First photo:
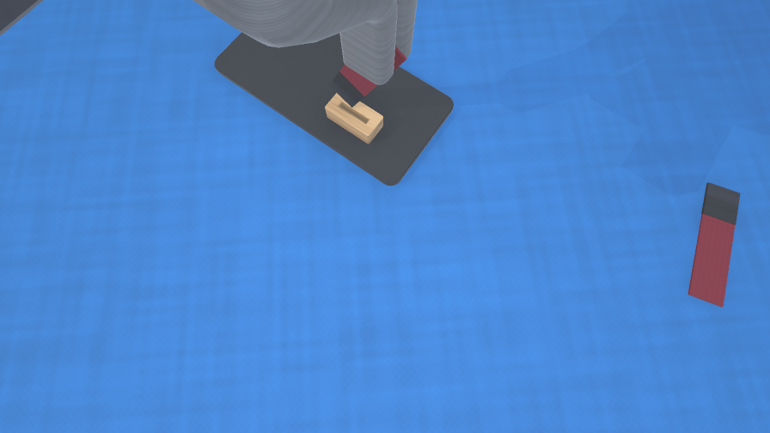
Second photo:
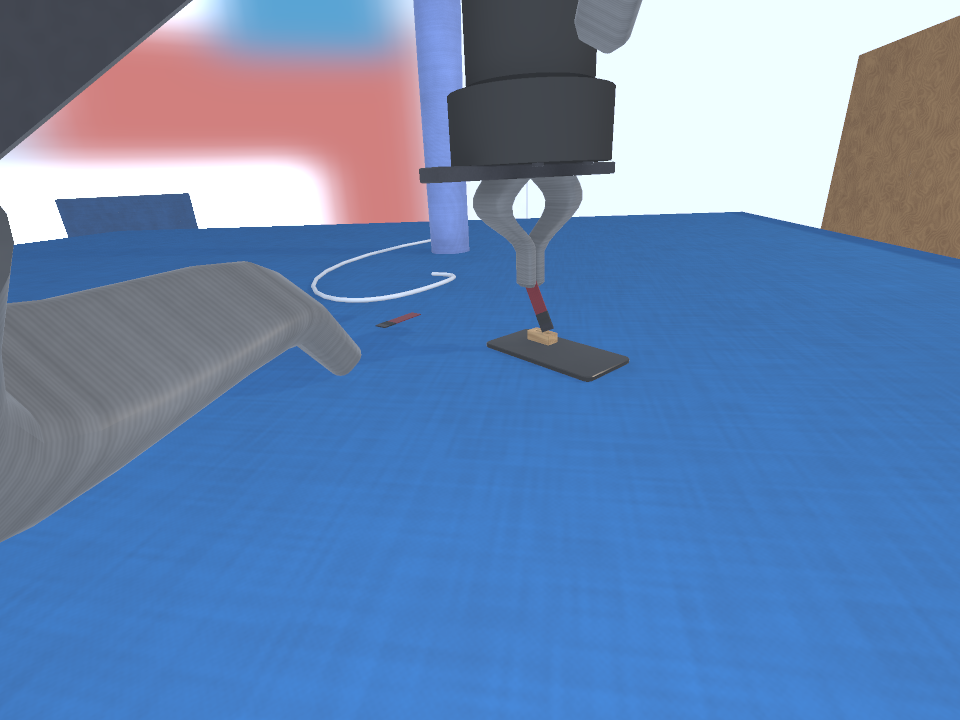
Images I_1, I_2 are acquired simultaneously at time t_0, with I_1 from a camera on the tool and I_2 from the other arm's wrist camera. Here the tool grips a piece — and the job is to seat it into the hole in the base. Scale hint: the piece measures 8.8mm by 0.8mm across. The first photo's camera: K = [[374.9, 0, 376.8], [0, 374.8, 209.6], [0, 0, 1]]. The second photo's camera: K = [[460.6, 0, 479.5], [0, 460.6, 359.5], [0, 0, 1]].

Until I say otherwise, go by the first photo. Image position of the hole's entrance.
(353, 112)

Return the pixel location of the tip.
(341, 95)

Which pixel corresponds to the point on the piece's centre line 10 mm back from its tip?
(352, 83)

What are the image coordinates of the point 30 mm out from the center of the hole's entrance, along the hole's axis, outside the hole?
(345, 35)

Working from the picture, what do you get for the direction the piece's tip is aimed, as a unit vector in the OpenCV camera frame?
[-0.38, 0.03, 0.93]

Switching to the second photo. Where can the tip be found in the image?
(547, 330)

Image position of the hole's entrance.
(542, 331)

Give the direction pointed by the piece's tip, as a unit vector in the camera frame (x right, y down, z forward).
[0.35, 0.94, 0.04]

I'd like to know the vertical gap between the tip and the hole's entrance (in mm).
2.1

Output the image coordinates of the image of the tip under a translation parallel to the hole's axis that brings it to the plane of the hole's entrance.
(547, 334)

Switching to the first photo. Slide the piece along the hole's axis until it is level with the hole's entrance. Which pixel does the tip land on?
(342, 99)

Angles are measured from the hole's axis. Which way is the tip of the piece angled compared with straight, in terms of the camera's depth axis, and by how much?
Away from the camera, 17°

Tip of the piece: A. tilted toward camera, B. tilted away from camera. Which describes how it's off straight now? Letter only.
B

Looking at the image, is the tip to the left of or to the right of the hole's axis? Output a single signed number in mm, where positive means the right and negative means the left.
-2.8

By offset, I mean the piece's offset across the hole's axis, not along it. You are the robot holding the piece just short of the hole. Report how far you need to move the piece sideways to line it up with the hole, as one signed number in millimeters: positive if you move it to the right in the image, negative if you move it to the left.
+2.8 mm

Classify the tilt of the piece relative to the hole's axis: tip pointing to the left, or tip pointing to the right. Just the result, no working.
left

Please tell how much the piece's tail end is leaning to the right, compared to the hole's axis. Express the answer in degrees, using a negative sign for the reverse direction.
20

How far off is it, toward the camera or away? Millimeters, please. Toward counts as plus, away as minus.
-4.4 mm

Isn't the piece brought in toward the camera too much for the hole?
No

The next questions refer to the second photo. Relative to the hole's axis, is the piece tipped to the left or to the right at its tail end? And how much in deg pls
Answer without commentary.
21° left

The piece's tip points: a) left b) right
b
